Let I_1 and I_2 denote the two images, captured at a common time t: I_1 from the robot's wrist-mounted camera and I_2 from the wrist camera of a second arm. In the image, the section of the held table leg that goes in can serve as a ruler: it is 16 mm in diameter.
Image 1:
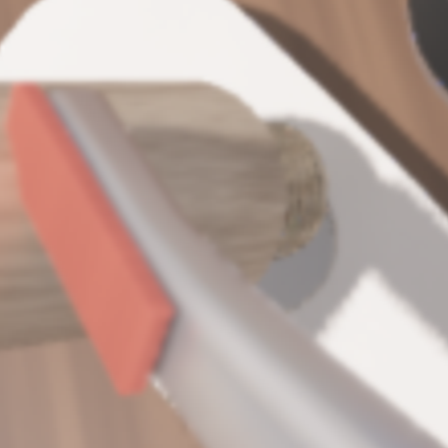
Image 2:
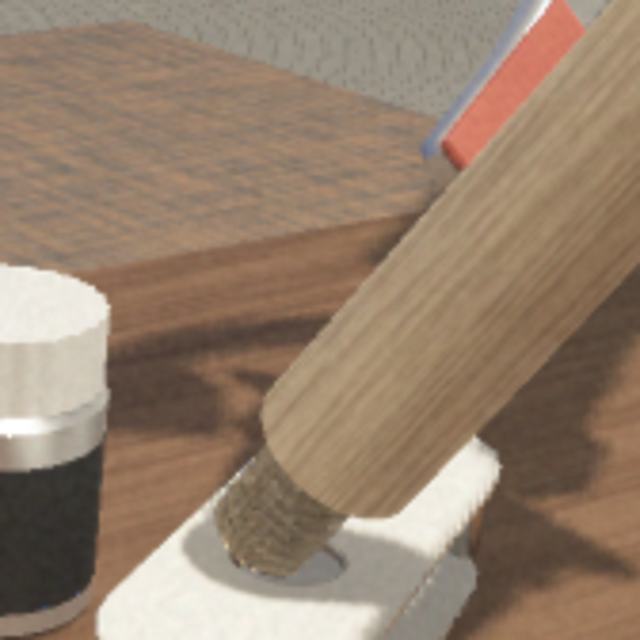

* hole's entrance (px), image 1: [264, 241]
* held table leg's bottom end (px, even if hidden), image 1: [270, 191]
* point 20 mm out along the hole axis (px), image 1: [264, 197]
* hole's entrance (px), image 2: [287, 556]
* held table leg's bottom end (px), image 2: [258, 534]
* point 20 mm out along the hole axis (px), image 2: [305, 433]
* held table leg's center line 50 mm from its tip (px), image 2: [469, 304]
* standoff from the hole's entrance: 4 mm
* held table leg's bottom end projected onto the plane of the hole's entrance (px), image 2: [255, 558]
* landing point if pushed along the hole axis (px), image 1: [270, 200]
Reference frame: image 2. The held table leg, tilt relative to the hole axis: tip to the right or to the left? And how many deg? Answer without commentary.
left, 26°
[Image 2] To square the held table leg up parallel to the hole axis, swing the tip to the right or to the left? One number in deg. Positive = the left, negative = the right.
-26
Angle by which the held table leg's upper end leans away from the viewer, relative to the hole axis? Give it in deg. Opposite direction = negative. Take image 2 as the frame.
-18
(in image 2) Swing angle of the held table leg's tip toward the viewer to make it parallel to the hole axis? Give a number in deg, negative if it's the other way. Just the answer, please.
18
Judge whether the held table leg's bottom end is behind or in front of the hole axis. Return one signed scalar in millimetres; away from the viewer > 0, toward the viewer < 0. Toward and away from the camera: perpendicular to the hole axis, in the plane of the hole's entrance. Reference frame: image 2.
-2
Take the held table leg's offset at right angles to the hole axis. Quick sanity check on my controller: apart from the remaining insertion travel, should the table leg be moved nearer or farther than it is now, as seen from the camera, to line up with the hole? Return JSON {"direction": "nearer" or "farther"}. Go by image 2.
{"direction": "farther"}
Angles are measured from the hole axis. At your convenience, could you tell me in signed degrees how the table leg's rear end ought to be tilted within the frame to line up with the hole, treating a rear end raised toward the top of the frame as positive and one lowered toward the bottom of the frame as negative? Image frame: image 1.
+9°
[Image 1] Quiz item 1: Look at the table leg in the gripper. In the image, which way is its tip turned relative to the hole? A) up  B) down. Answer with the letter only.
A
